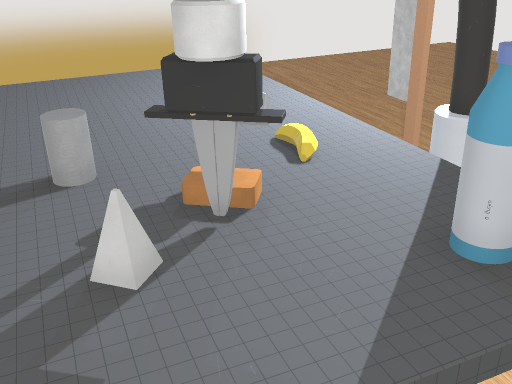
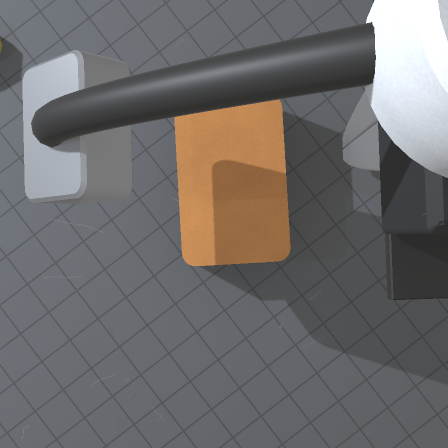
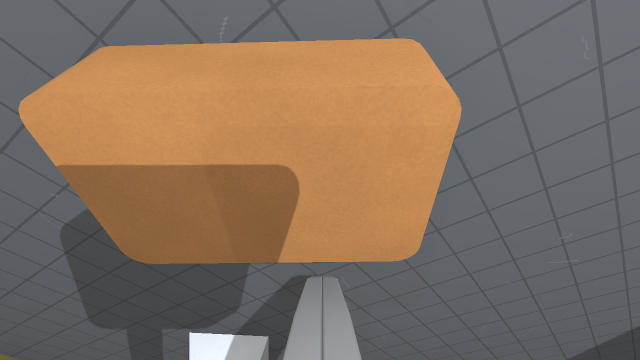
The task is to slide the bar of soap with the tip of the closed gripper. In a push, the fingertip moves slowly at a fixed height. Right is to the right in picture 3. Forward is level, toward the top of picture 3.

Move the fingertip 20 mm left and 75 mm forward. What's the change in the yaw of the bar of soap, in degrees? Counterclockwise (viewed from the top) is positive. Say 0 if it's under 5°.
0
